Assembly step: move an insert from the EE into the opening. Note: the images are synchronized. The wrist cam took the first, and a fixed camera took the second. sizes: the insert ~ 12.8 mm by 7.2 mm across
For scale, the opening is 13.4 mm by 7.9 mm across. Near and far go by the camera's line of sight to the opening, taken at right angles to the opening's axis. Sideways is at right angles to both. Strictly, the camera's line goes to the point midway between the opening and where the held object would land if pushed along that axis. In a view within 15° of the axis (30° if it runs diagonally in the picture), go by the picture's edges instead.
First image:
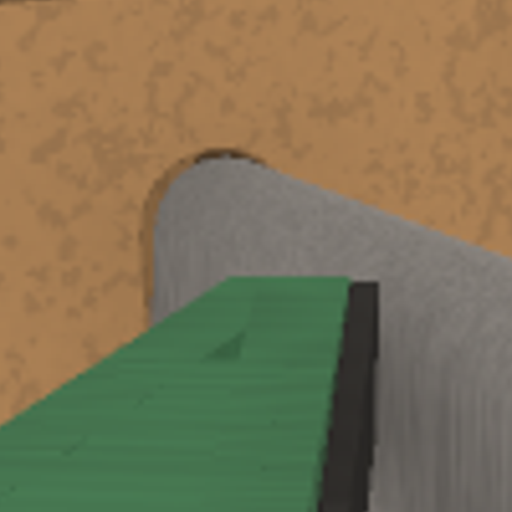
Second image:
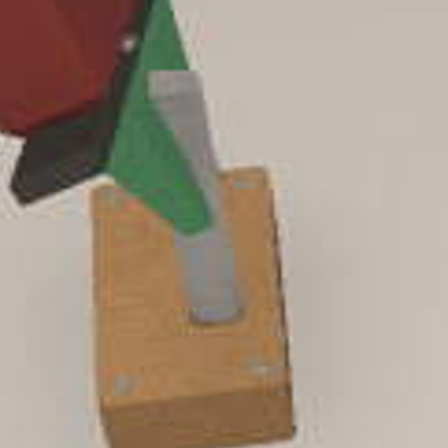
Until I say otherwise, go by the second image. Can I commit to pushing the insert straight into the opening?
No. Turn the insert 6.4 degrees counterclockwise, as seen from its rear end. Then push it straight in.

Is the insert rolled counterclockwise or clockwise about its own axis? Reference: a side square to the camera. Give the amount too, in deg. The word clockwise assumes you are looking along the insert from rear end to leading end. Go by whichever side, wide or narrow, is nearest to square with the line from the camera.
12.1 degrees clockwise
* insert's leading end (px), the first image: (222,281)
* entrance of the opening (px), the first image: (222,280)
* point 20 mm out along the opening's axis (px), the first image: (325,338)
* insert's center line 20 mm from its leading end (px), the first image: (327,338)
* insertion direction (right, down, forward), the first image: [-0.39, 0.04, 0.92]
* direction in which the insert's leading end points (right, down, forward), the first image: [-0.39, 0.04, 0.92]
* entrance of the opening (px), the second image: (216,311)
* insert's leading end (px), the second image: (216,309)
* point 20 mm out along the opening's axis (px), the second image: (205,258)
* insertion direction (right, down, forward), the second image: [0.00, 0.68, 0.74]
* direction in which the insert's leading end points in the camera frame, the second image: [0.00, 0.67, 0.74]
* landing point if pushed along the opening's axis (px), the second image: (216,310)
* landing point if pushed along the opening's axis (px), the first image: (220,280)
